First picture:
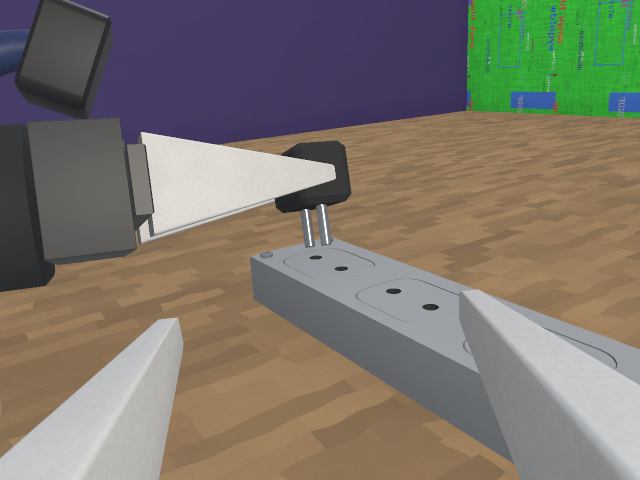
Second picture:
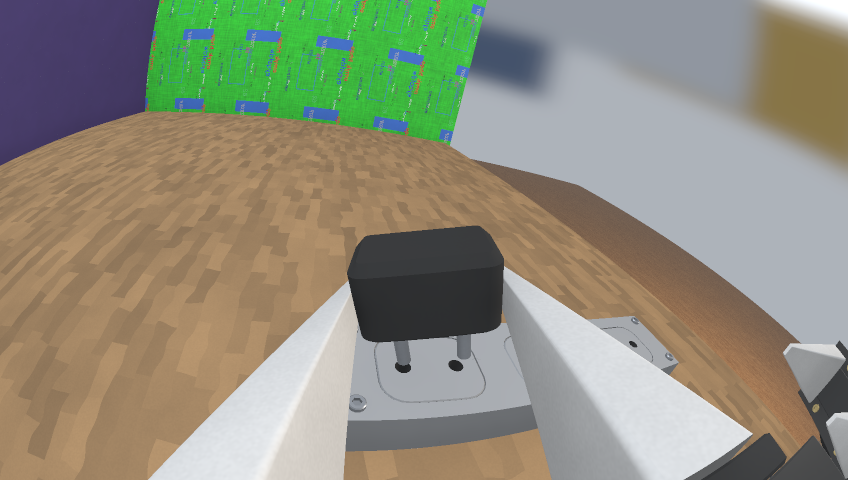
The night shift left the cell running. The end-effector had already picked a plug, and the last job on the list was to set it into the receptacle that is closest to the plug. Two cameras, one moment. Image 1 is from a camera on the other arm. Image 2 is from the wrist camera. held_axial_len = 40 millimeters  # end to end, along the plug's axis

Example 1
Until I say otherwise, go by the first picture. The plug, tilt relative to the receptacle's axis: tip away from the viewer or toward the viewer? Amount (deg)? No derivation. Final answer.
Toward, 17°
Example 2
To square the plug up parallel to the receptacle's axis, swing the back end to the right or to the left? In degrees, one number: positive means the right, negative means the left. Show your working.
Tip at [318, 246]
30 mm back along its center line: [308, 174]
If it were straight, that would be at [313, 174]
The difference has a component of 5.7 px to the left
At about 2.46 px/mm, that's 5.7 / 2.46 = 2.3 mm
Its back end leans asin(2.3 / 30) = 4° that way, so its tip points to the right
So: +4
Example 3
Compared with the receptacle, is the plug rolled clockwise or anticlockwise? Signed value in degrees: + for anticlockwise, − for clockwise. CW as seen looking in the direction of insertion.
-11
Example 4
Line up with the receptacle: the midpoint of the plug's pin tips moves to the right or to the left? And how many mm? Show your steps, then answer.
Tip at [318, 246], receptacle at [328, 262]
Gap along the axis ≈ 7.8 mm
Pushed straight in, it lands at [319, 264]
Its miss has a component of 9.1 px to the left
Scale that way ≈ 2.39 px/mm
Offset = 9.1 / 2.39 = 3.8 mm
So: Right, 3.8 mm
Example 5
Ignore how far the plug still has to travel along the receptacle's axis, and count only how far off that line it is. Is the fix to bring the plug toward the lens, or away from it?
Away from the lens, 0.8 mm.
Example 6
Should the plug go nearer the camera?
No
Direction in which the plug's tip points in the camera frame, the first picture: [0.13, 0.99, -0.01]
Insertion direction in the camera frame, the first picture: [0.05, 0.96, 0.29]
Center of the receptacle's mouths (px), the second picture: [430, 366]
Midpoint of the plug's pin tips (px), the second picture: [434, 359]
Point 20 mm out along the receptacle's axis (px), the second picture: [445, 323]
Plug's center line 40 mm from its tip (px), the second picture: [423, 244]
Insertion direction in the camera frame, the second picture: [-0.23, 0.88, 0.41]
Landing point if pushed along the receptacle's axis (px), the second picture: [428, 374]
